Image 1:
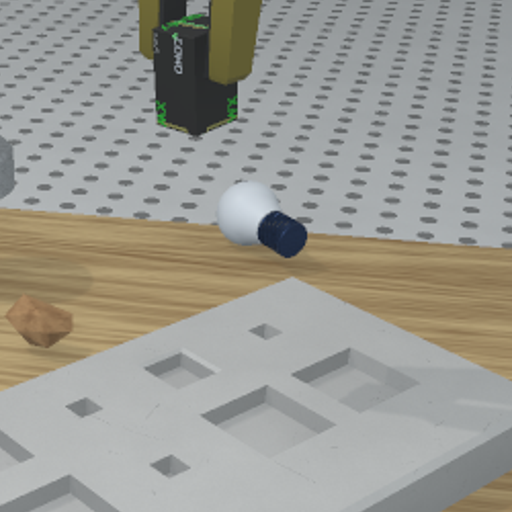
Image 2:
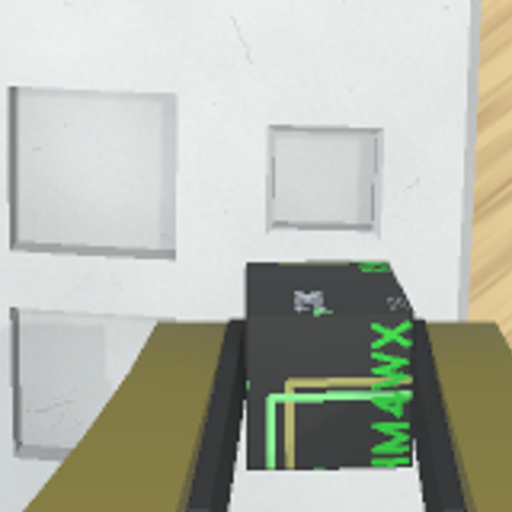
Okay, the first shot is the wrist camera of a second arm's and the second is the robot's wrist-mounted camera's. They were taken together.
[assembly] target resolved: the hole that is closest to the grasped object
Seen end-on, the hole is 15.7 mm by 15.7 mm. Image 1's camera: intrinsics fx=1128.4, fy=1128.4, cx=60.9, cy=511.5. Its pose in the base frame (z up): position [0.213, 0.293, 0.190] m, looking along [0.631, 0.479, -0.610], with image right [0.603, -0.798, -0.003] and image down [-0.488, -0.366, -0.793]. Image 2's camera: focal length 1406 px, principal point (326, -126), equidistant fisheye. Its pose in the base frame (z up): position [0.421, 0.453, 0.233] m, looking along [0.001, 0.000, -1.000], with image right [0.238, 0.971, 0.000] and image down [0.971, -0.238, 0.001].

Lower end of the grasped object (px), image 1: (197, 122)
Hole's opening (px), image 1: (179, 367)
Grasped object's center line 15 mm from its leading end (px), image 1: (195, 62)
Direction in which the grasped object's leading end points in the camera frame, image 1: [0.10, 0.78, 0.62]
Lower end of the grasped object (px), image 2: (316, 329)
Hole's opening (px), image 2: (324, 183)
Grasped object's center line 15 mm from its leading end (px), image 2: (324, 366)
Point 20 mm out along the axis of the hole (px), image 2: (324, 214)
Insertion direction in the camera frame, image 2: [0.00, 0.00, 1.00]
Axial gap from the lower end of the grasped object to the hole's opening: 0.0730 m
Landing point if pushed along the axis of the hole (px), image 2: (320, 179)
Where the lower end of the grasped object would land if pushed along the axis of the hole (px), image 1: (179, 369)
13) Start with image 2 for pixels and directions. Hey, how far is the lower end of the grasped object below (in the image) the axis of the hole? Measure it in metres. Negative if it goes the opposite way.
-0.0006
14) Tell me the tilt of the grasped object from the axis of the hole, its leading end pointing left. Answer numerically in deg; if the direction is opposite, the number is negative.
3.1
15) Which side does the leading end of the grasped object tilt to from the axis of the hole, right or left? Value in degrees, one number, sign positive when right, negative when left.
-3.1
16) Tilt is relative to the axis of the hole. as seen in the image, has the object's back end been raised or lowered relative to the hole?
it's been raised.
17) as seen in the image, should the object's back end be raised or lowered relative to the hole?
it should be lowered.
